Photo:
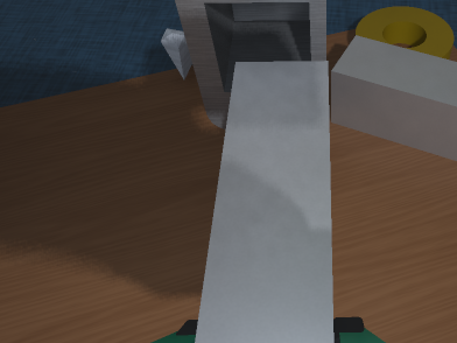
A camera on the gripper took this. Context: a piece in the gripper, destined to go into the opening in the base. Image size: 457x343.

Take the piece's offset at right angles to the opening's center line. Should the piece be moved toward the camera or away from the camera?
toward the camera

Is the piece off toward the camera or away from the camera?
away from the camera

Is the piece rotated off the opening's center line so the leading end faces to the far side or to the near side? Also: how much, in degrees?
Far side, 1°

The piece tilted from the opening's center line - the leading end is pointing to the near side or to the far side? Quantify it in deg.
Far side, 1°

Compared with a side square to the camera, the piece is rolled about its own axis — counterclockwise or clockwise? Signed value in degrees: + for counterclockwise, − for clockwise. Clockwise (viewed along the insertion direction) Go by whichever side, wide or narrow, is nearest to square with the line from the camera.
7
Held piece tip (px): [285, 100]
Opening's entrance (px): [263, 51]
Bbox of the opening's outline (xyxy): [203, 2, 312, 92]
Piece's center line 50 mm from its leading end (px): [280, 203]
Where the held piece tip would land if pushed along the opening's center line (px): [287, 68]
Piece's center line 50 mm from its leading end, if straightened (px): [281, 204]
